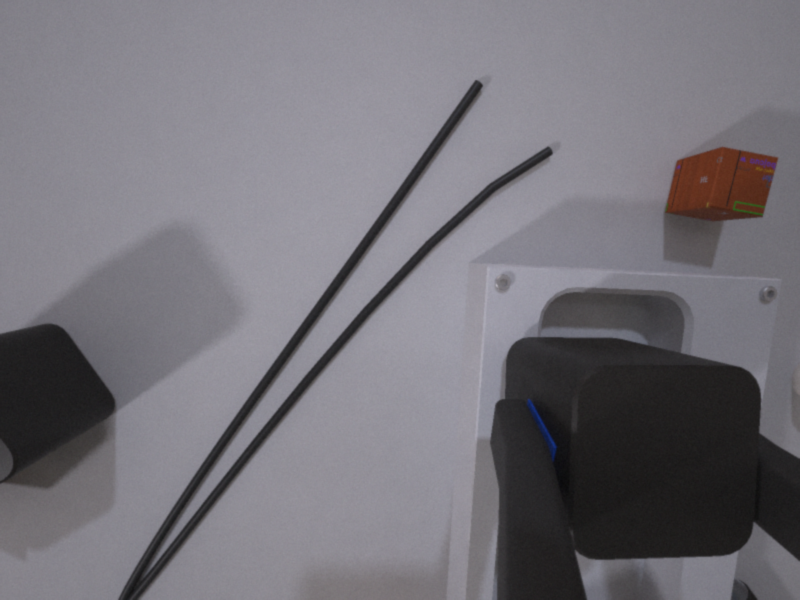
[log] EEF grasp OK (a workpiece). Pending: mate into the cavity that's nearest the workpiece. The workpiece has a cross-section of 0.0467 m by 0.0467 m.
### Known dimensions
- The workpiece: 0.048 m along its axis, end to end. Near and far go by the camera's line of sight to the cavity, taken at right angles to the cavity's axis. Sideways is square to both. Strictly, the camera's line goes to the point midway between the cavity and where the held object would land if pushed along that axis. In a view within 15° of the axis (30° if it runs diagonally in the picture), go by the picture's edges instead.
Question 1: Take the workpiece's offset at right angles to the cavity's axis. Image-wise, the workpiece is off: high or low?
Low

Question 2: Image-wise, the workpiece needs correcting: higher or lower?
Higher

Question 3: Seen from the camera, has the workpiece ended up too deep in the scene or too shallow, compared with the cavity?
Too shallow

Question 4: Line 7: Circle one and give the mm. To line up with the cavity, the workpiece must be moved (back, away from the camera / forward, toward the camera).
Back, away from the camera, 8.8 mm

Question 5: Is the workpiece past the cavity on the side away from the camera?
No

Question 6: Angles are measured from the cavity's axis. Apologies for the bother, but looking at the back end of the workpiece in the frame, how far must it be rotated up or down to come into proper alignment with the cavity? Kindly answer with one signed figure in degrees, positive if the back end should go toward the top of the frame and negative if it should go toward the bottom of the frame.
-4.5°

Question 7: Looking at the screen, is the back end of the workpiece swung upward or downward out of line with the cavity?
upward
